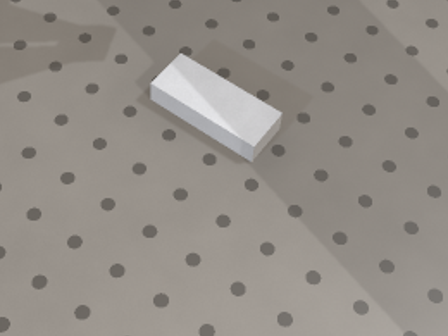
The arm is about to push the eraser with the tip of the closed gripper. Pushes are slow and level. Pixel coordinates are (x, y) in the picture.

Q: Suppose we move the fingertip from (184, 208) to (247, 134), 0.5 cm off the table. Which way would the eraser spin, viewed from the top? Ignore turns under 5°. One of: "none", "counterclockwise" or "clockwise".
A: counterclockwise
